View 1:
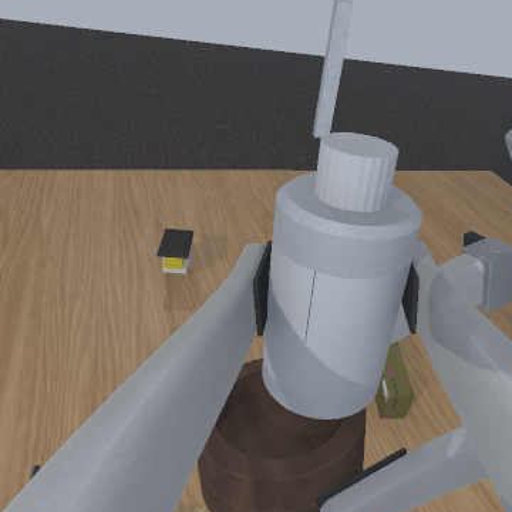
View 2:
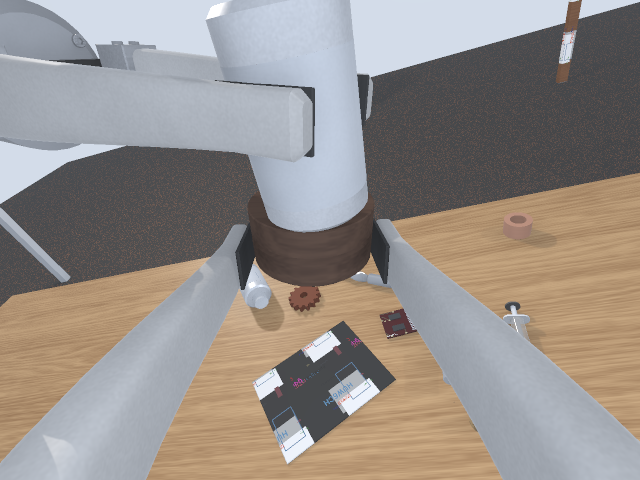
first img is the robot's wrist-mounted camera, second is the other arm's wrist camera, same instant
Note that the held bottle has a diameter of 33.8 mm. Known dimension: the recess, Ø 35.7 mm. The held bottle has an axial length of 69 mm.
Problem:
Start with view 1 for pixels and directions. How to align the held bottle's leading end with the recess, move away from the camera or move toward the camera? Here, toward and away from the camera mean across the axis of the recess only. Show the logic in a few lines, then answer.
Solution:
View 1: leading end at (320, 376), recess at (281, 406)
View 2: leading end at (317, 206), recess at (311, 199)
Let g be the gap along the axis, d the offset away from view 1's camera, and s the offset to the right in view 1
s ≈ 11.3 mm
In view 1 it looks 7.3 mm out along the axis: 0.74 g + 0.67 d - 0.04 s = 7.3
In view 2 it looks -2.1 mm out along the axis: 0.9 g - 0.17 d - 0.39 s = -2.1
Solving: g = 3.9 mm, d = 7.2 mm
Answer: Toward
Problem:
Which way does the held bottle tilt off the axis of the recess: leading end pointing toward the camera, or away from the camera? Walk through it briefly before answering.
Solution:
If it were straight, the held bottle would be seen about 51° from end-on
It's seen about 45° from end-on
Its tail end leans 51 - 45 = 6° toward the camera, so its leading end points away from the camera
Answer: Away
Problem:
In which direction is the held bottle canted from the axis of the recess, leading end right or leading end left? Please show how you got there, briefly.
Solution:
Leading end at (320, 376)
50 mm back along its center line: (346, 222)
If it were straight, that would be at (321, 212)
The difference has a component of 23.6 px right
At about 4.16 px/mm, that's 23.6 / 4.16 = 5.7 mm
Its tail end leans asin(5.7 / 50) = 7° that way, so its leading end points left
Answer: Left
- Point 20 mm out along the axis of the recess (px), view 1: (278, 346)
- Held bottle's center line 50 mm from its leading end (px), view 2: (282, 29)
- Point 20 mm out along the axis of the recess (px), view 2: (308, 146)
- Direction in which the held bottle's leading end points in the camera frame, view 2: [0.17, 0.79, 0.58]
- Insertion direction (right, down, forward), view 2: [0.02, 0.84, 0.54]
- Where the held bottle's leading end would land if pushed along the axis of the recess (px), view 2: (318, 216)
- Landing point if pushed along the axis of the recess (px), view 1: (320, 386)
